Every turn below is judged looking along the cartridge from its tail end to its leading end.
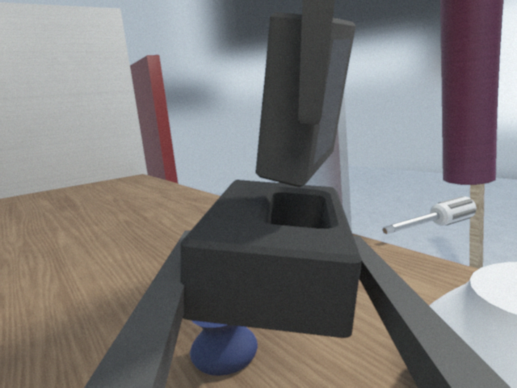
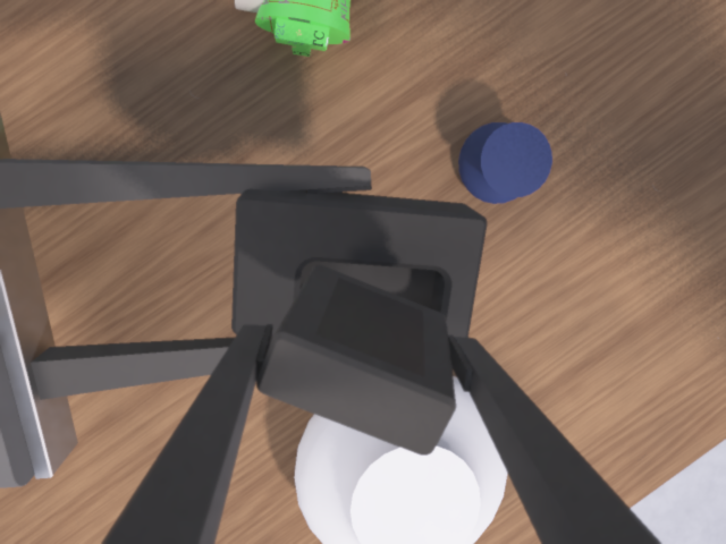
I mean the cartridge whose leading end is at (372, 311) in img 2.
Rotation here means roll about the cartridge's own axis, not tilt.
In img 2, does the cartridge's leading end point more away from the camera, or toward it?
Away
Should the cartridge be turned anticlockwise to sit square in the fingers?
Yes
